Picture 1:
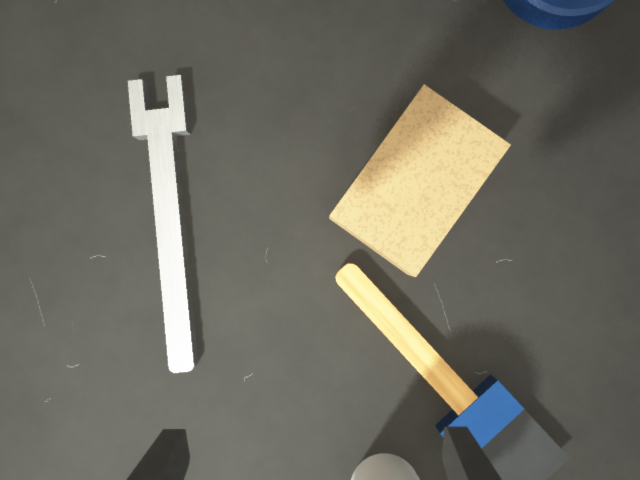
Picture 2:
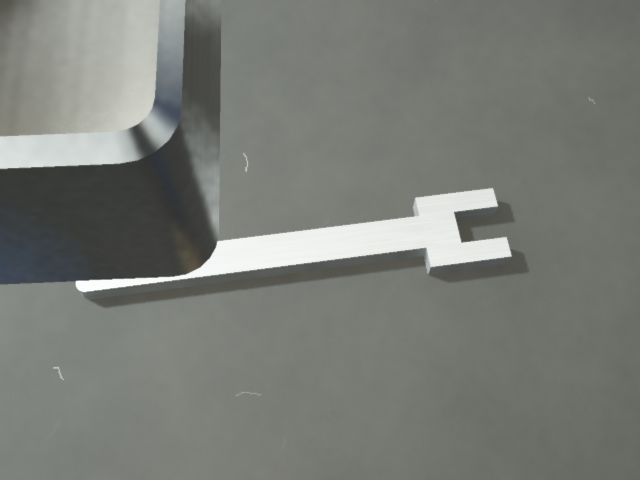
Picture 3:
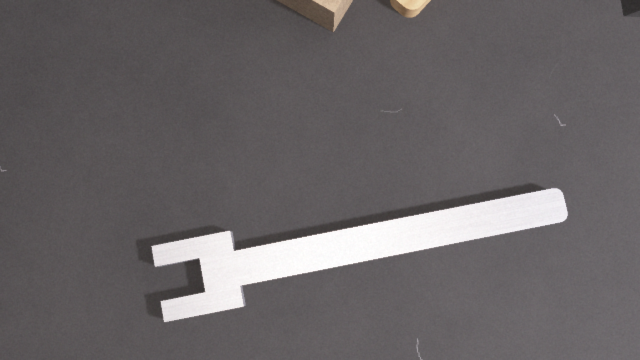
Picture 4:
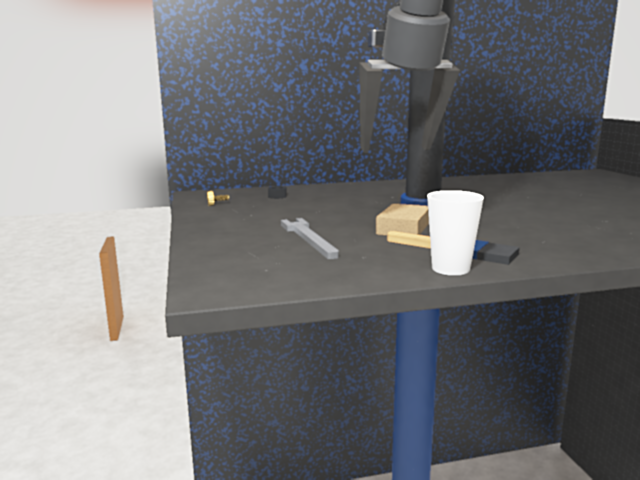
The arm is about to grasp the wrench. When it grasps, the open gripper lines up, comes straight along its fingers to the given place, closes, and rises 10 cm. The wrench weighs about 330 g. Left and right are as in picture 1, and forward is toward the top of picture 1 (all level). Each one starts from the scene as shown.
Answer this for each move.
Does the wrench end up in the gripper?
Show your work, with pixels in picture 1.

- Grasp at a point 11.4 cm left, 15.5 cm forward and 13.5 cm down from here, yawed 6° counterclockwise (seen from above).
Open fingertips: [95, 129] and [219, 112]
Their height above the table: 1.5 cm
Way in: clear.
Between the pads: nothing. They close 0.3 cm short of it.
Answer: No

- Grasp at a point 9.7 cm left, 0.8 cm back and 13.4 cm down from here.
Open fingertips: [115, 358] and [243, 356]
Their height above the table: 1.7 cm
Way in: clear.
Between the pads: nothing. They close 0.4 cm short of it.
Answer: No
